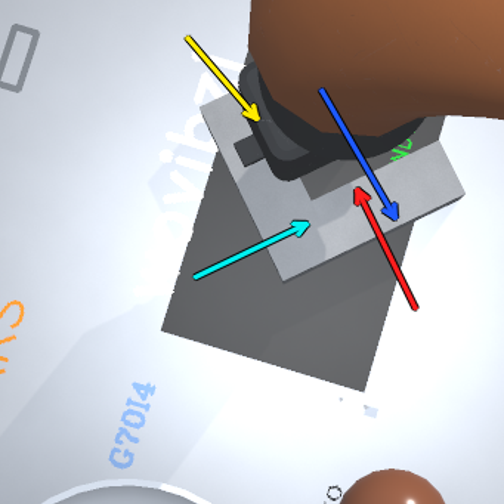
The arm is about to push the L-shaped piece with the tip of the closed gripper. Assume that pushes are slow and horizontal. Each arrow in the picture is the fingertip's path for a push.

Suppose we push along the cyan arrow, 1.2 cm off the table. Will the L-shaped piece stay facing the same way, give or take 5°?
No
